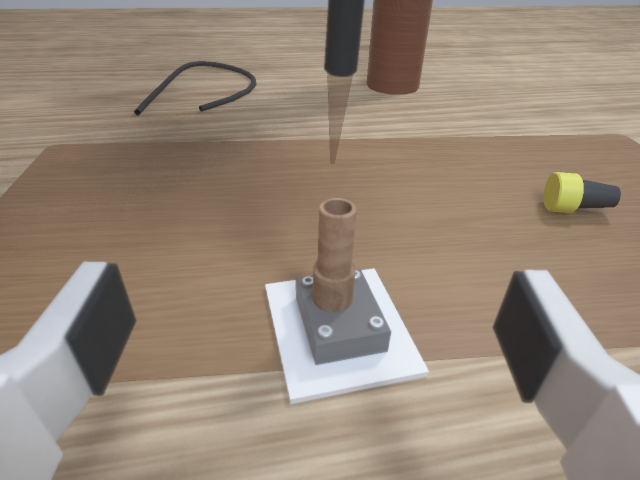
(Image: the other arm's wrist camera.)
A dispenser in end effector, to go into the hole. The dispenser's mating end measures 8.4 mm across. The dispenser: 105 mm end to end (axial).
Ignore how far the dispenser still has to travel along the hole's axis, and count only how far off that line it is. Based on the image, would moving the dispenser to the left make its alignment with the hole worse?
Yes
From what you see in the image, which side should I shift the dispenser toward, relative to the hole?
The right
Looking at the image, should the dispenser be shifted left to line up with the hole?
No
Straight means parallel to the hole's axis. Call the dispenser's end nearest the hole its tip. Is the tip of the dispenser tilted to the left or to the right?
The tip is tilted to the left.
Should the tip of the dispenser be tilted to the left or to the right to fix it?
The tip should be tilted to the right.
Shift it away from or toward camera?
Away
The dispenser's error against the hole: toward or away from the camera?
Toward
